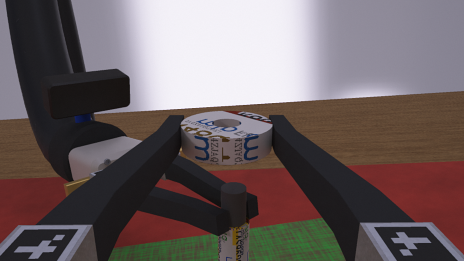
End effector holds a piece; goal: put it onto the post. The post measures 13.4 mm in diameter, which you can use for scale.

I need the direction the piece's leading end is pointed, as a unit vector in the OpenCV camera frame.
[0.00, 0.95, 0.32]
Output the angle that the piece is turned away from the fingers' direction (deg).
90
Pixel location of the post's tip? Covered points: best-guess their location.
[233, 187]
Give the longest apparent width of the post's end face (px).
26
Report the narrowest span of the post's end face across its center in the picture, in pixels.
12
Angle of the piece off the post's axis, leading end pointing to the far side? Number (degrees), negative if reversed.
0
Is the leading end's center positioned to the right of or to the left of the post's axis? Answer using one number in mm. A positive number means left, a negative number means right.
3.5
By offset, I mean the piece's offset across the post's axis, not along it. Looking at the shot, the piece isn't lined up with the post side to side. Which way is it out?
Left
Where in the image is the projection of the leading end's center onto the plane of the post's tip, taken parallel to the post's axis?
[226, 190]
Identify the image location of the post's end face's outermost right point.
[246, 187]
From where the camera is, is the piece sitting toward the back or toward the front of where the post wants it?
front
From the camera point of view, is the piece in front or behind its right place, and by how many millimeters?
In front, 3.3 mm
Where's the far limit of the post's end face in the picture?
[233, 182]
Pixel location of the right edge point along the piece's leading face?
[271, 147]
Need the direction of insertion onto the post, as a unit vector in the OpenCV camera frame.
[0.00, 0.95, 0.32]
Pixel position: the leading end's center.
[226, 147]
